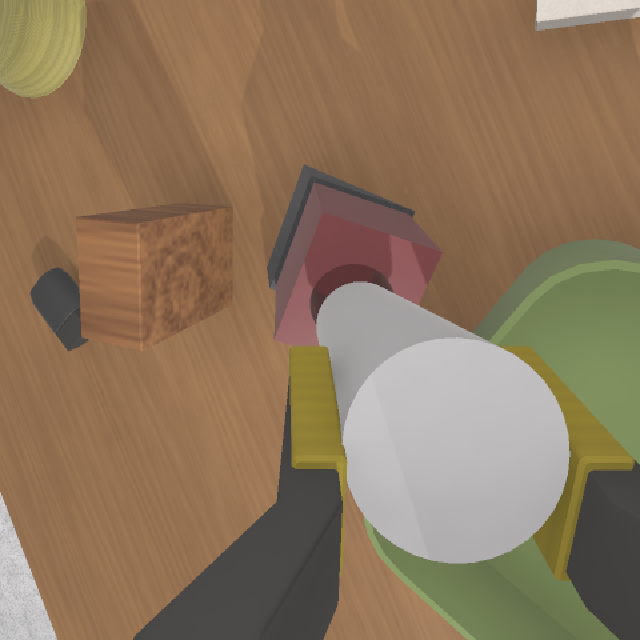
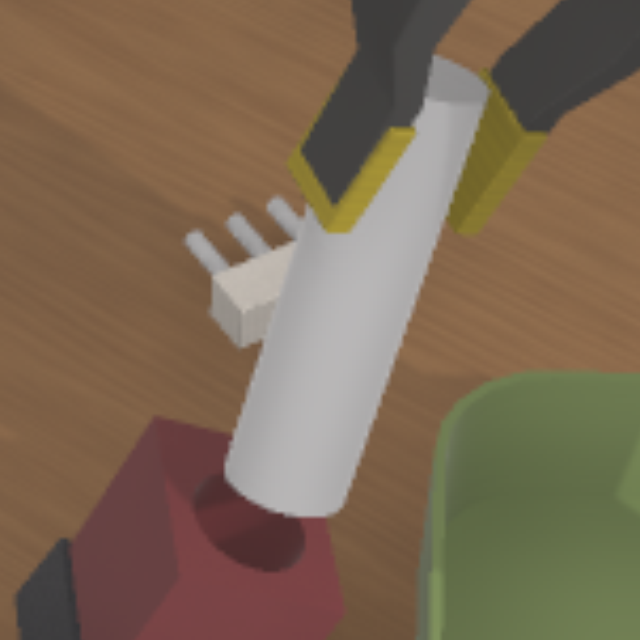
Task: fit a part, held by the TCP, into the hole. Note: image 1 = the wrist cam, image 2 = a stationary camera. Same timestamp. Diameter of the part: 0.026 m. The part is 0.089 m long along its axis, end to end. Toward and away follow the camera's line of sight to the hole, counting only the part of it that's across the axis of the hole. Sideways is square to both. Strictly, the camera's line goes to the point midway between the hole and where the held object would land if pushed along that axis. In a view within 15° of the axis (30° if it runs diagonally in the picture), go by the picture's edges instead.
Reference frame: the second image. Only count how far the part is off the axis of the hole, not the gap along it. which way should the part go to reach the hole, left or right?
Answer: left

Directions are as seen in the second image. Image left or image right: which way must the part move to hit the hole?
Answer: Image left

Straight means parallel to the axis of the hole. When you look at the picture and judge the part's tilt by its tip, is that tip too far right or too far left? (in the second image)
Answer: The tip is too far right.

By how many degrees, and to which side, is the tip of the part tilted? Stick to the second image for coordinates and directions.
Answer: 16° to the right

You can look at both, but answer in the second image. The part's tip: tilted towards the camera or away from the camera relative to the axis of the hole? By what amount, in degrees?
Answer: Towards, 10 degrees

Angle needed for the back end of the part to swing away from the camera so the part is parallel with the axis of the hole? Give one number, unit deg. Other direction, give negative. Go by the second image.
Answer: -10
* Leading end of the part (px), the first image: [360, 326]
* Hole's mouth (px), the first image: [352, 303]
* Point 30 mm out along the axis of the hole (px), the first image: [367, 353]
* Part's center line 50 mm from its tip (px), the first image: [392, 367]
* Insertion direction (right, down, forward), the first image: [0.01, -0.31, 0.95]
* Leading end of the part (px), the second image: [284, 484]
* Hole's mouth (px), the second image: [249, 521]
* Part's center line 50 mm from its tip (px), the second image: [358, 265]
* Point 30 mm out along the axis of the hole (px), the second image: [317, 427]
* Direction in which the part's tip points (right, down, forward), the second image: [-0.22, 0.77, 0.59]
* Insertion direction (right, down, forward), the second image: [-0.38, 0.54, 0.75]
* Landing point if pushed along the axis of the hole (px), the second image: [254, 525]
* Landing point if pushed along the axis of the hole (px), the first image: [354, 306]
